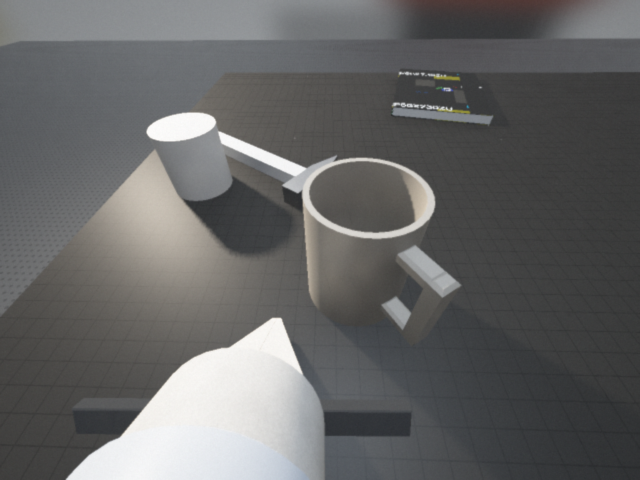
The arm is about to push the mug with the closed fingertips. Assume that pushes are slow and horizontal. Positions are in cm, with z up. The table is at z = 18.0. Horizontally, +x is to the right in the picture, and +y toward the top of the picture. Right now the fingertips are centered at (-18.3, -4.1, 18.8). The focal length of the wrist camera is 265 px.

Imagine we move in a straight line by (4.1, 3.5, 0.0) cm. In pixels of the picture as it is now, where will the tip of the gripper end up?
(336, 278)

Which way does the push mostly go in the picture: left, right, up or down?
right

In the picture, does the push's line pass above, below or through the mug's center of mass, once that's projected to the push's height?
Above it

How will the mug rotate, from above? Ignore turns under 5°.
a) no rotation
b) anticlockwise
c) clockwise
c

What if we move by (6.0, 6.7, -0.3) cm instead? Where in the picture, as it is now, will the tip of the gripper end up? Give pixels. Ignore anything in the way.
(357, 248)
